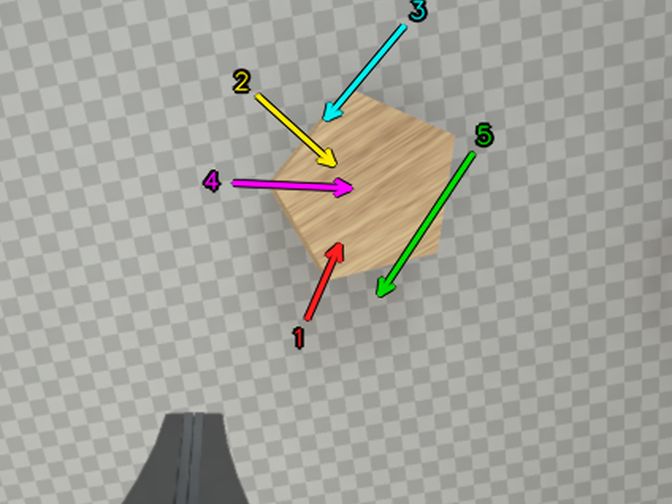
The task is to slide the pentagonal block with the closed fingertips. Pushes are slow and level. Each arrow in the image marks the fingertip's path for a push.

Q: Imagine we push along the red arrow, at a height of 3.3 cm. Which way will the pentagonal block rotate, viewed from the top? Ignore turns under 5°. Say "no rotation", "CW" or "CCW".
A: no rotation
